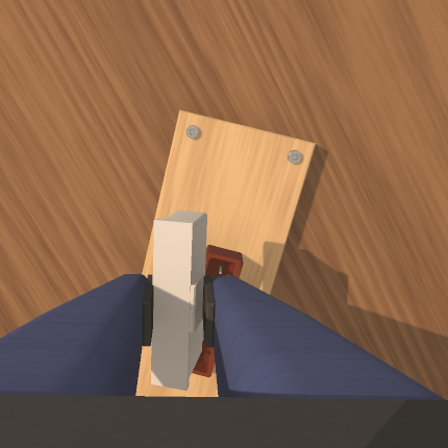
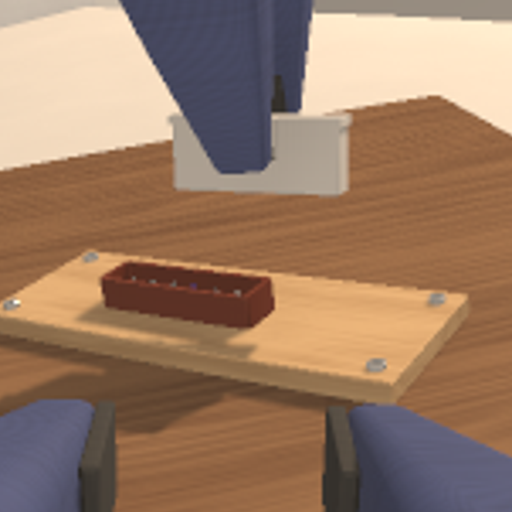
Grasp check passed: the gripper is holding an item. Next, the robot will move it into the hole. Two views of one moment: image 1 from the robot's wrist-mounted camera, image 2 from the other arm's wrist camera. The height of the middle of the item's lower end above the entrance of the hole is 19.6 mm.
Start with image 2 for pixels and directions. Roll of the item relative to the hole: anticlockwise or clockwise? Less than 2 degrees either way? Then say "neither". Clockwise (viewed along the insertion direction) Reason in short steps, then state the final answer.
Across its leading end, its midline runs from [180, 187] to [343, 193]
Matched to the hole, that would run from [189, 184] to [336, 196]
So it's rolled about 12° anticlockwise
So: Anticlockwise
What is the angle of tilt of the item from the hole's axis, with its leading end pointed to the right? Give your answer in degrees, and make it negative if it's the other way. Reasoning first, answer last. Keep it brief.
Leading end at [260, 190]
10 mm back along its center line: [259, 145]
If it were straight, that would be at [254, 147]
The difference has a component of 5.2 px to the right
At about 4.46 px/mm, that's 5.2 / 4.46 = 1.2 mm
Its back end leans asin(1.2 / 10) = 7° that way, so its leading end points to the left
So: -7
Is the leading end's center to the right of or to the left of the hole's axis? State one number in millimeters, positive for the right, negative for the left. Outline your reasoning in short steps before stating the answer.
Leading end at [260, 190], hole at [182, 278]
Gap along the axis ≈ 19.6 mm
Pushed straight in, it lands at [270, 270]
Its miss has a component of 87.6 px to the right
Scale that way ≈ 4.29 px/mm
Offset = 87.6 / 4.29 = 20.4 mm
So: 20.4
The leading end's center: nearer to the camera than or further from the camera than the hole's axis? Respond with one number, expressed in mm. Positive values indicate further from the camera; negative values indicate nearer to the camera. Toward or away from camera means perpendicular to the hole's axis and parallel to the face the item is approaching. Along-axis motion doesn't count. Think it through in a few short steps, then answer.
Image 2: leading end at [260, 190], hole at [182, 278]
Image 1: leading end at [189, 282], hole at [208, 317]
Let g be the gap along the axis, d the offset away from image 2's camera, and s the offset to the right in image 2
s ≈ 20.4 mm
In image 2 it looks 16.7 mm out along the axis: 0.93 g + 0.37 d - 0.02 s = 16.7
In image 1 it looks -5.7 mm across the axis (right is positive): -0.91 d - 0.42 s = -5.7
Solving: g = 19.6 mm, d = -3.2 mm
So: -3.2
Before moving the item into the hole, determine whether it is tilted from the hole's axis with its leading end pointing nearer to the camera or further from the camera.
Nearer
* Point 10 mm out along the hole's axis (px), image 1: [207, 333]
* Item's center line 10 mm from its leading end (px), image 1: [179, 296]
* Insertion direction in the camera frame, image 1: [0.08, -0.21, 0.98]
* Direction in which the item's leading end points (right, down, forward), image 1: [0.26, -0.15, 0.95]
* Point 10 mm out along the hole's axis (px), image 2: [176, 238]
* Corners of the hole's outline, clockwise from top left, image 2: [105, 276], [128, 262], [265, 279], [244, 295]
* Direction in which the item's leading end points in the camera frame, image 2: [0.02, 0.99, 0.17]
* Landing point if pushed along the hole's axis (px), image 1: [193, 257]
